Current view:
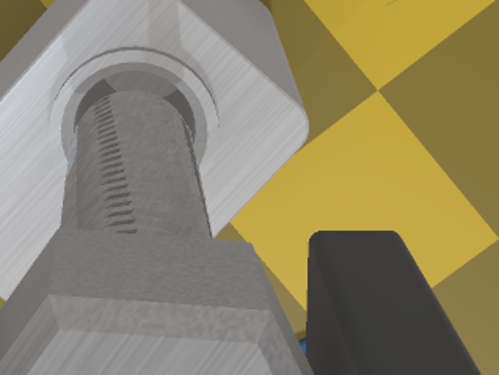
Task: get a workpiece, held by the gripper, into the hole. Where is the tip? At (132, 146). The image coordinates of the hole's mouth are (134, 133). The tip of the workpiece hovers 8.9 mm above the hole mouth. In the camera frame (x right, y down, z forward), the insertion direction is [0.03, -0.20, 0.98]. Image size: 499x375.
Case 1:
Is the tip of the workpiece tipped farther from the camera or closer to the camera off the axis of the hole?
Farther

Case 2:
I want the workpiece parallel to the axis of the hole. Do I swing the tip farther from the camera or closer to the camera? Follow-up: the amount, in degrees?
2.0° closer

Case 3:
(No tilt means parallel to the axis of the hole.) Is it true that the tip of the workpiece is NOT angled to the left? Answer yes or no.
no

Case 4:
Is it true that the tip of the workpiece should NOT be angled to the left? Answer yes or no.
yes
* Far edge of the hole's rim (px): (126, 191)
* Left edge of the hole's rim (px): (73, 125)
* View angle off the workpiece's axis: 16.1°
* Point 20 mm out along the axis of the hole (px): (128, 171)
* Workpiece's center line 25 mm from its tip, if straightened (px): (124, 200)
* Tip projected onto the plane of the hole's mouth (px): (134, 130)
